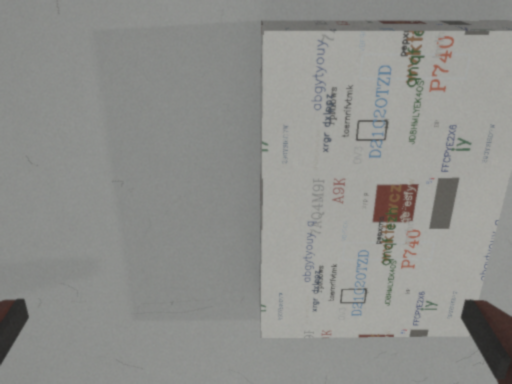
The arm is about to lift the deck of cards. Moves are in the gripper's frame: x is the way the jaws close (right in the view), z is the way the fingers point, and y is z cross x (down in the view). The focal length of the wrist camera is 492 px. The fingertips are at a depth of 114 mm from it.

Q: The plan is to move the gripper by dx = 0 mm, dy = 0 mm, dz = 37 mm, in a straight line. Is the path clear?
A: No
